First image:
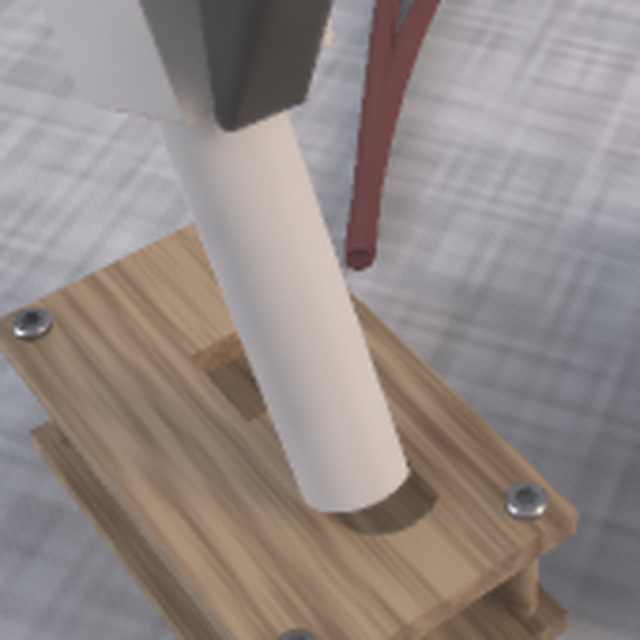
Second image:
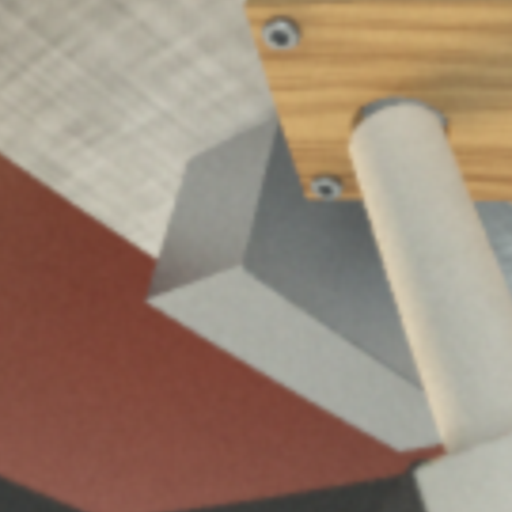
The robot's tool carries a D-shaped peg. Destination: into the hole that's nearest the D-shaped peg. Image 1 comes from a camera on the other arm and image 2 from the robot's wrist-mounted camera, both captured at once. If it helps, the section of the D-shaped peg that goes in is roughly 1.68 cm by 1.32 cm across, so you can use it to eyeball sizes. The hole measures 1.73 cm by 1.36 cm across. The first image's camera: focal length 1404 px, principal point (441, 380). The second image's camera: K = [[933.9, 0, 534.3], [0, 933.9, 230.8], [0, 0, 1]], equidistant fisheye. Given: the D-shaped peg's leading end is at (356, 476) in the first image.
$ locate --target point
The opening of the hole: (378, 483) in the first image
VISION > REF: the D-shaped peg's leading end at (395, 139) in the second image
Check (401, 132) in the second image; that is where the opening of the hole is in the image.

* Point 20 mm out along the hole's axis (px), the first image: (371, 398)
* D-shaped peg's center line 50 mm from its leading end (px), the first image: (245, 174)
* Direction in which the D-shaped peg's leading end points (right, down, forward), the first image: [0.26, 0.82, 0.51]
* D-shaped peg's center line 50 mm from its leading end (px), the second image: (483, 381)
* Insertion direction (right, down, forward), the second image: [0.04, -0.82, 0.57]
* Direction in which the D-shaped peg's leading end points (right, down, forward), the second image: [-0.34, -0.76, 0.56]
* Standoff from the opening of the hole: 4.9 mm
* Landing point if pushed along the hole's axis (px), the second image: (399, 119)
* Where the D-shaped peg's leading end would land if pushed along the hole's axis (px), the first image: (357, 495)
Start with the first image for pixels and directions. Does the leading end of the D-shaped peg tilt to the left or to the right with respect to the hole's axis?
Right
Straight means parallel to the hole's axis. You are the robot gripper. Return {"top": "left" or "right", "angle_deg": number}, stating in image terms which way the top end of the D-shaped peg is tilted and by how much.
{"top": "left", "angle_deg": 12}
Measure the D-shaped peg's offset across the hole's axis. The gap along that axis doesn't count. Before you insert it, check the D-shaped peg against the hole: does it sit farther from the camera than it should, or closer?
Closer
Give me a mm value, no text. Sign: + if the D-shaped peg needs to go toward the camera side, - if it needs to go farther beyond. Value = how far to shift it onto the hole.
-2.0
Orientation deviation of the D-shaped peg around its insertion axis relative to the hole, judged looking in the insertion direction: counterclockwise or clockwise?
counterclockwise
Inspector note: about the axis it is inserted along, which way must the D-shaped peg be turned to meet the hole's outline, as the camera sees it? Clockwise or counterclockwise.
clockwise
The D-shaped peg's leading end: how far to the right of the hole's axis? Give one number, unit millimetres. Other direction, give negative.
-3.2
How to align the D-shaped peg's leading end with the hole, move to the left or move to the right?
Right
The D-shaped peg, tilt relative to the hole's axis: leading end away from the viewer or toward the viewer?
Toward
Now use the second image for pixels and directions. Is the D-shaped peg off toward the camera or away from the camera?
toward the camera
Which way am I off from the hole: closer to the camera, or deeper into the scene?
Closer to the camera.
